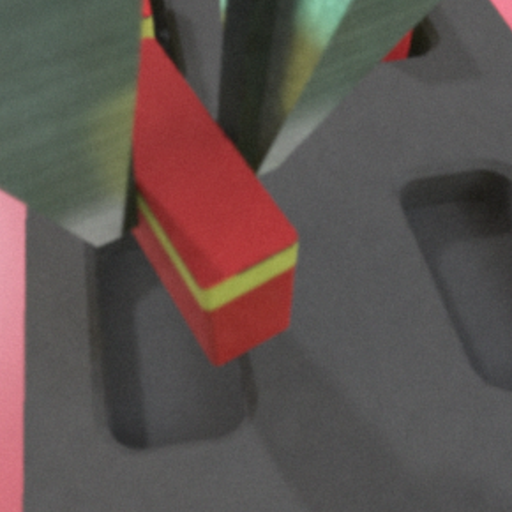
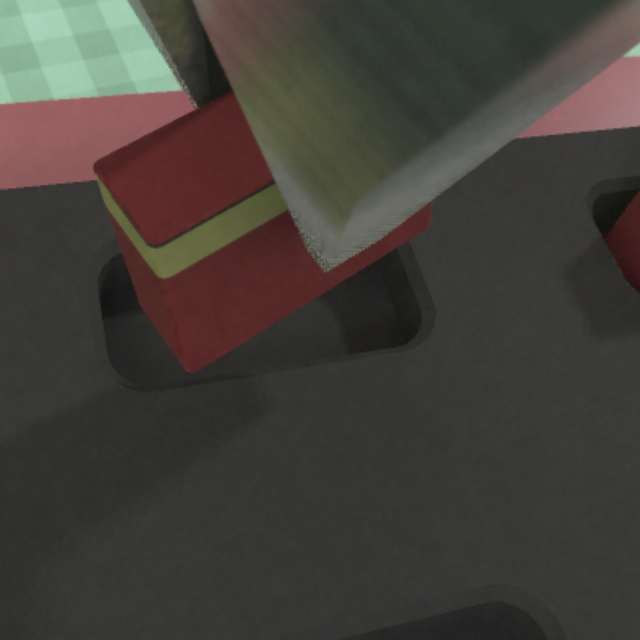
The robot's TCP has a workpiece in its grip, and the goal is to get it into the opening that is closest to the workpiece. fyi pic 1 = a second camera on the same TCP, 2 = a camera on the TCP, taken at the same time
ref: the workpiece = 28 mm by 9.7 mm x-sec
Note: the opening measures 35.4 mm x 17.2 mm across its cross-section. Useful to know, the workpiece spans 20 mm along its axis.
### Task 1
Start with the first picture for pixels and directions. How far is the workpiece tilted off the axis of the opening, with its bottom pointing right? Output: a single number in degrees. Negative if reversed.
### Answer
2

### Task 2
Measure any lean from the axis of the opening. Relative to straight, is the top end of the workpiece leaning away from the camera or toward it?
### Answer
It leans 11 degrees toward the camera.

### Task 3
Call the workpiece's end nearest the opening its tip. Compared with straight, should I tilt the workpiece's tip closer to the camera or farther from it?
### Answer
Closer to the camera.

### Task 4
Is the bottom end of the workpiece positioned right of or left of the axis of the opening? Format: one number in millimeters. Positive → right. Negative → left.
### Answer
4.5

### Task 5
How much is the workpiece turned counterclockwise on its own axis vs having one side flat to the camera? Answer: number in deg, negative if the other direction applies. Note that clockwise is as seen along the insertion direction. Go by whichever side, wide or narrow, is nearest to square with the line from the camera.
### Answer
20

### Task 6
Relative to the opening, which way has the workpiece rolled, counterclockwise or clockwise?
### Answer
Counterclockwise

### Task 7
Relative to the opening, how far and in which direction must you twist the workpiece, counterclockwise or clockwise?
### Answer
Twist it 20° clockwise.
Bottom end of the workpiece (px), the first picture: (191, 249)
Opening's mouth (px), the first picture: (162, 312)
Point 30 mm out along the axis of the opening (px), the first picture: (133, 142)
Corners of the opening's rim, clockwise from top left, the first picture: (90, 220), (207, 203), (254, 428), (106, 450)
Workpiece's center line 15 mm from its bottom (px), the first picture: (179, 179)
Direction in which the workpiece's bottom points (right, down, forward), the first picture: [0.10, 0.47, 0.88]
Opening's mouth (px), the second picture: (263, 292)
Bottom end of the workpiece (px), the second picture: (287, 263)
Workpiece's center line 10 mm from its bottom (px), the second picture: (283, 199)
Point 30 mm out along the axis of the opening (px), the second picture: (308, 99)
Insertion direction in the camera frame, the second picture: [-0.14, 0.58, 0.81]
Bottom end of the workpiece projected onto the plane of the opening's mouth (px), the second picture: (271, 327)
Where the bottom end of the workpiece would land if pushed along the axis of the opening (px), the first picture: (197, 308)
